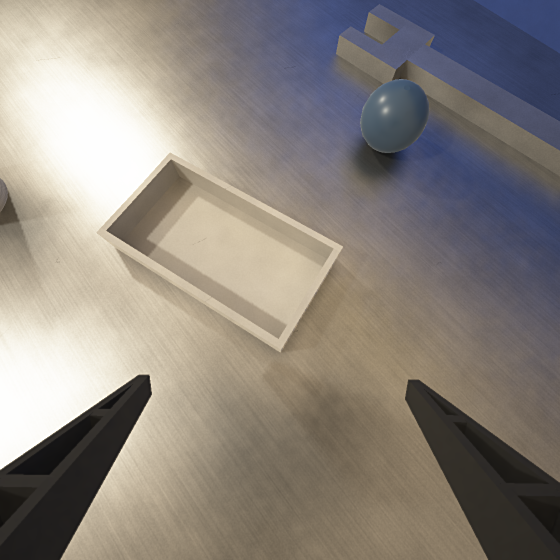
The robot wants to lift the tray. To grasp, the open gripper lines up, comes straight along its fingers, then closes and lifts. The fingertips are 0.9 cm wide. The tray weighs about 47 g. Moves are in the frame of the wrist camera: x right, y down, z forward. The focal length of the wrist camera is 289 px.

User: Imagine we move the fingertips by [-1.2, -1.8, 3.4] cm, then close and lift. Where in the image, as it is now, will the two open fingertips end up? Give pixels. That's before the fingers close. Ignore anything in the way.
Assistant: [157, 326] and [355, 330]

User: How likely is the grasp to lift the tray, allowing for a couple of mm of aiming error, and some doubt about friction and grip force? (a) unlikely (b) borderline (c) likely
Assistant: a

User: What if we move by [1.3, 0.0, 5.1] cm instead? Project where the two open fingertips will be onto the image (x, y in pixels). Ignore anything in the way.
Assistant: [213, 352] and [391, 355]

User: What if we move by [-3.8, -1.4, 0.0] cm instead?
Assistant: [57, 350] and [313, 354]
